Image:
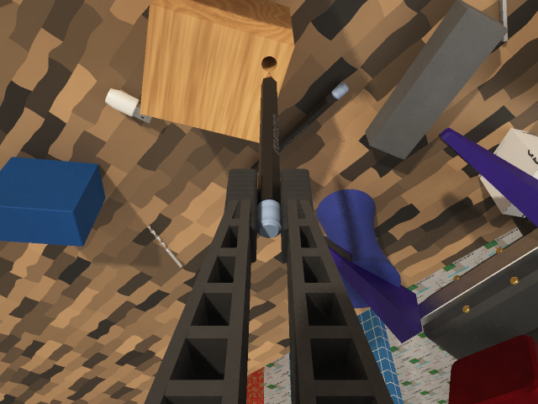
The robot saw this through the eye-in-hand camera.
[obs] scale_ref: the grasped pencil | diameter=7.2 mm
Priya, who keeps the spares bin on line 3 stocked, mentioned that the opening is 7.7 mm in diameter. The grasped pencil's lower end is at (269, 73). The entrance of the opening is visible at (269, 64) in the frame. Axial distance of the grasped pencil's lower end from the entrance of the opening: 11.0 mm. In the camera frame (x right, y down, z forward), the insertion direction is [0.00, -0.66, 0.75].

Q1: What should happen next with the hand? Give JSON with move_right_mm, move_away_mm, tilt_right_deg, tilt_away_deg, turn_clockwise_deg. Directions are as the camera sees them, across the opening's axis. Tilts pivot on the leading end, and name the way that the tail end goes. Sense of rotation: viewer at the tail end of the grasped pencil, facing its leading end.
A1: {"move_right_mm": 0.1, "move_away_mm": 0.1, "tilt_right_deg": 0, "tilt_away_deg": 0, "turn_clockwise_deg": 0}
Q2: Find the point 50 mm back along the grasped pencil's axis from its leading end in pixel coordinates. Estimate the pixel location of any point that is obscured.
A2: (269, 129)
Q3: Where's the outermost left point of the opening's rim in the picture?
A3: (261, 64)
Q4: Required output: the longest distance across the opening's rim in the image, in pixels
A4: 16 px
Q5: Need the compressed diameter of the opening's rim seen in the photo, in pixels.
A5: 15 px
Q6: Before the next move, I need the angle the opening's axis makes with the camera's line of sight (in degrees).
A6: 23°
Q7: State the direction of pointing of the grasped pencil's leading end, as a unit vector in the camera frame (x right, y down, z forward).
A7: [0.00, -0.66, 0.75]
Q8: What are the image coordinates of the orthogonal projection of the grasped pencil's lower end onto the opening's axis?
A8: (269, 73)
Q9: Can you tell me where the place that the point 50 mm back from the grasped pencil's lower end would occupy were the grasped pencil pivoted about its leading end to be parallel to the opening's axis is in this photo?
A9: (269, 129)
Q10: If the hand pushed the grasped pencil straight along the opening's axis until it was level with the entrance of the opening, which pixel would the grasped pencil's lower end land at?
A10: (269, 63)
